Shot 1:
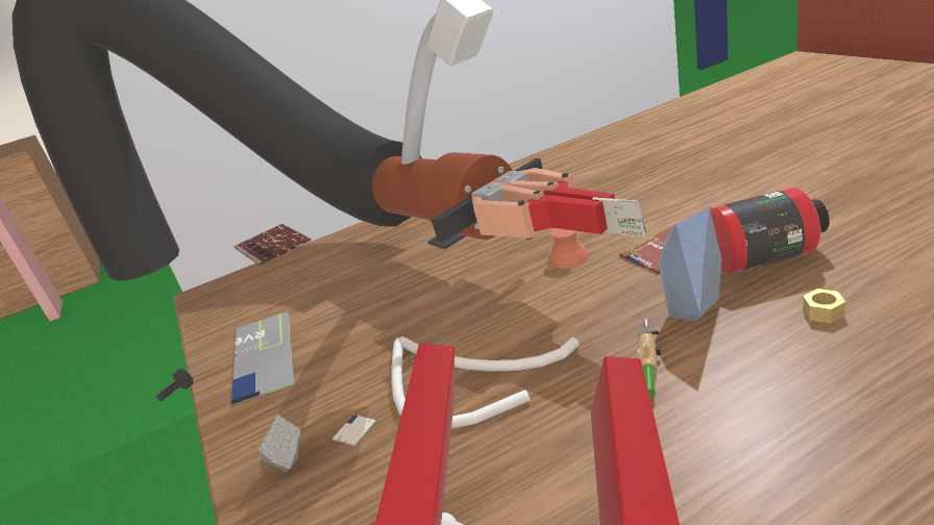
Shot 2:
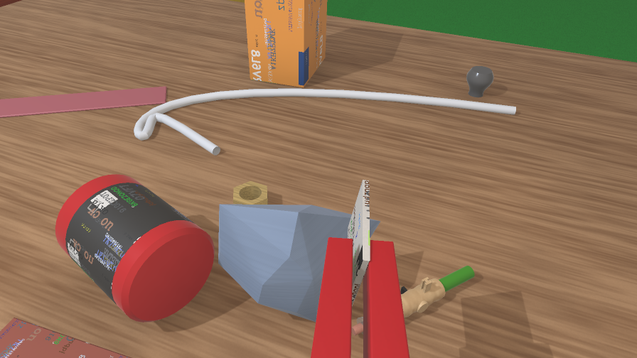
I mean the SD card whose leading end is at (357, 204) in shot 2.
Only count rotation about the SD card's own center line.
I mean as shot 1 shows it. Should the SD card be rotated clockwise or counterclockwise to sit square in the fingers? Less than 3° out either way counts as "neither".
clockwise
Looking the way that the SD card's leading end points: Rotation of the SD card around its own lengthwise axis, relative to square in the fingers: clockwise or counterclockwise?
clockwise
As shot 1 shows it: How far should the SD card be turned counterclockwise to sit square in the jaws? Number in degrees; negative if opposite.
-8
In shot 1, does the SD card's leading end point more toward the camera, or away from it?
toward
